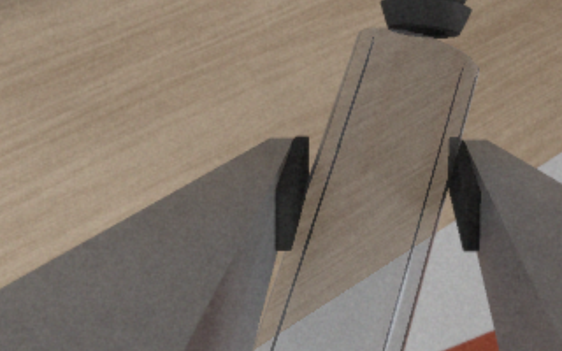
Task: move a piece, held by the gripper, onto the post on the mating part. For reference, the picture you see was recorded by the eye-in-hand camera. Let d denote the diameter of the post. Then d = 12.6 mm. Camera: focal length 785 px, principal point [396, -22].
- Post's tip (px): [423, 31]
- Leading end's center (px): [418, 52]
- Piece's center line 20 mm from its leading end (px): [374, 198]
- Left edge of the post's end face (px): [387, 28]
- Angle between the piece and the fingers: 64.2°
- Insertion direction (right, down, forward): [0.10, -0.97, 0.24]
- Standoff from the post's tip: 2.7 mm
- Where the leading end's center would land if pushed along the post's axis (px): [419, 33]
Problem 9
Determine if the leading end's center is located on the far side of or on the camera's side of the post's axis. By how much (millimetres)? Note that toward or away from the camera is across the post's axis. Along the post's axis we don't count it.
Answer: 1.7 mm to the far side
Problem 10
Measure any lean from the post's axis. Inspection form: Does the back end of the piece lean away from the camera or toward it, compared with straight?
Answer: The back end leans 8.4° toward the camera.
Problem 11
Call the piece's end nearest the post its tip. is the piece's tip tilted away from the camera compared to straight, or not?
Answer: yes
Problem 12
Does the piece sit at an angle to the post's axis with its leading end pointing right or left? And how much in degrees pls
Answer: 11.0° right
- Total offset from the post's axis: 1.7 mm
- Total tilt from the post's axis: 13.8°
